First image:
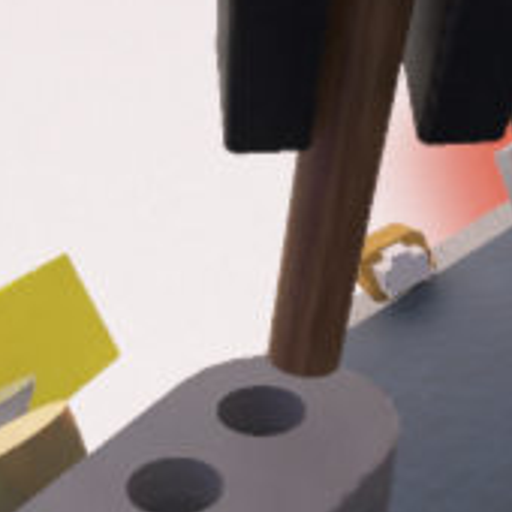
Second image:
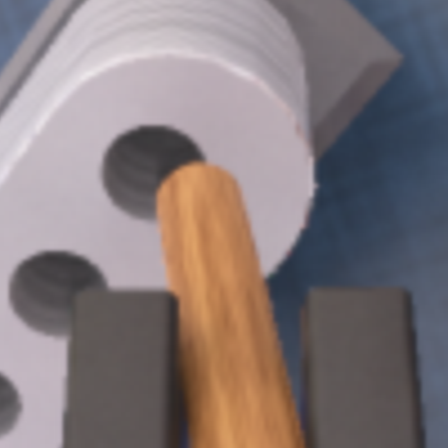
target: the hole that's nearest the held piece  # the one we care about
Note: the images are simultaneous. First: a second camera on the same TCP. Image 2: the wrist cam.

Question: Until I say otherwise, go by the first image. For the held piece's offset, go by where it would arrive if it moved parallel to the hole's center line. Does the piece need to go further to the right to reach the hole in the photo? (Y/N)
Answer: N
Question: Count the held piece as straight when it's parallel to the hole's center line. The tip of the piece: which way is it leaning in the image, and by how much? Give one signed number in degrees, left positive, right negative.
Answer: 6.4°
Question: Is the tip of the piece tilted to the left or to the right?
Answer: The tip is tilted to the left.
